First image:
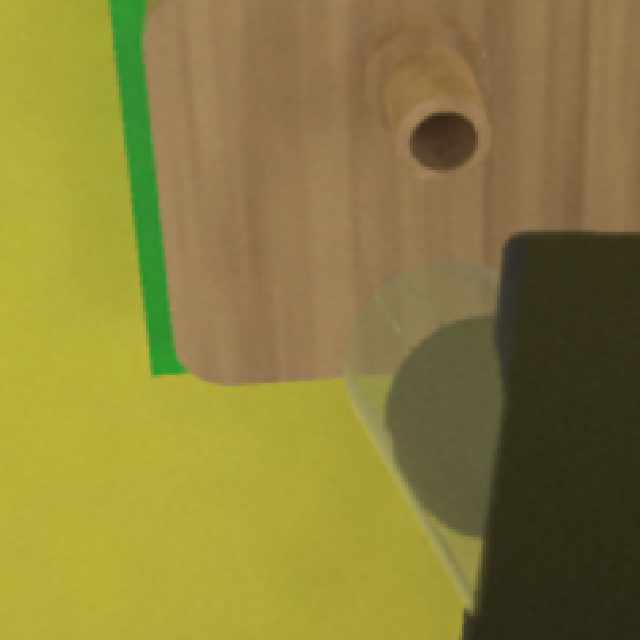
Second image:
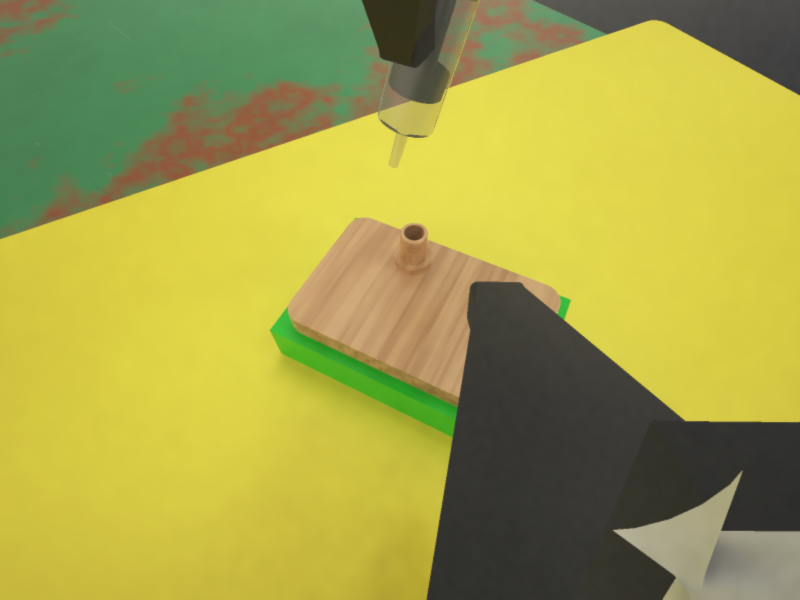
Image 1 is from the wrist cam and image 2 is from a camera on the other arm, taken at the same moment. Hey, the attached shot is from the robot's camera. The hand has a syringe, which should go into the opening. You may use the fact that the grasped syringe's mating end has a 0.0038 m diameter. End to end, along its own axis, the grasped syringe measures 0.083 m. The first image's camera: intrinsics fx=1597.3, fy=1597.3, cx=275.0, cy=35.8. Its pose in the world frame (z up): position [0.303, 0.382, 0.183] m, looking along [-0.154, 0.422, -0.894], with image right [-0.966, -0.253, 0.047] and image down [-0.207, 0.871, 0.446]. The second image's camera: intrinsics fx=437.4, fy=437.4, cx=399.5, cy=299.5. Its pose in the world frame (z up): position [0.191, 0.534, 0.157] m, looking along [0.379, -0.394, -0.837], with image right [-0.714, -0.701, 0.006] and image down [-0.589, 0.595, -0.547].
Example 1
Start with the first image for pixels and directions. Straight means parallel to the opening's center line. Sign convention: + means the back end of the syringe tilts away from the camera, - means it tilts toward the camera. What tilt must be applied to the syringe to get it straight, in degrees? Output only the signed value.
+11

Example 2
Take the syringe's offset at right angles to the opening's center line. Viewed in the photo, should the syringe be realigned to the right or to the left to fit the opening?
Right

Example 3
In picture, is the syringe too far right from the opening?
No

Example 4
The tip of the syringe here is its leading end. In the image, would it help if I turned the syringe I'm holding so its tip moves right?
Yes
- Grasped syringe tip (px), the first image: (393, 292)
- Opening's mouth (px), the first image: (444, 141)
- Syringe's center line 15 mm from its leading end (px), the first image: (445, 361)
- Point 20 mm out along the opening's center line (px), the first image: (474, 252)
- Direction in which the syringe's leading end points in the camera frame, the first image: [-0.20, -0.21, 0.96]
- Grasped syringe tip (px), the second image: (393, 165)
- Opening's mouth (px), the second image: (414, 232)
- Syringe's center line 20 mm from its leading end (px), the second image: (412, 101)
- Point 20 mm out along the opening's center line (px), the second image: (416, 188)
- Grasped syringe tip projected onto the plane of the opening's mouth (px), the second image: (393, 224)
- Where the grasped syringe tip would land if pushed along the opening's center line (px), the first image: (365, 144)

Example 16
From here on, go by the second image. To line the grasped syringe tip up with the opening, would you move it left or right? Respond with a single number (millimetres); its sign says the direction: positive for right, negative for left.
+7.2

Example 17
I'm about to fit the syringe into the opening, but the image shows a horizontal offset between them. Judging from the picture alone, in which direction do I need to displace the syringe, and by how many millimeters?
Right, 7.2 mm.
